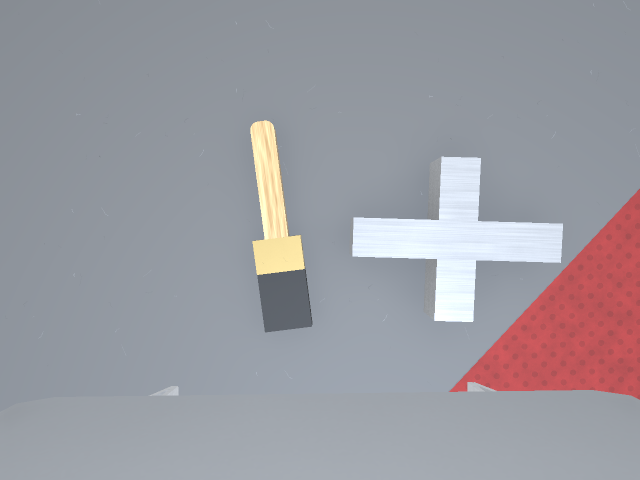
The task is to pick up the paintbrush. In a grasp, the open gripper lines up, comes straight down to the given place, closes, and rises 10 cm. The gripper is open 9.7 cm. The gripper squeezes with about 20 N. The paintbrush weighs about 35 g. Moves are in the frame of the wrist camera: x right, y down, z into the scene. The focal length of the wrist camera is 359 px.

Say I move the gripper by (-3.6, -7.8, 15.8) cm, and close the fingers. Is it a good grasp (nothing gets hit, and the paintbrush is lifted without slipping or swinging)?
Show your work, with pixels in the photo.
Open fingertips: (212, 205) and (337, 203)
Their height above the table: 0.6 cm
Way in: clear.
The fingers overlap it by 0.6 cm from their tips.
Width at the pads: 1.8 cm
Once gripped, the pads press on it about 5° from head-on.
Weight: about 35 g
Center of mass: (277, 240), 2.9 cm horizontally from the middle of where it's gripped
The pads can hold that.
Answer: Yes.
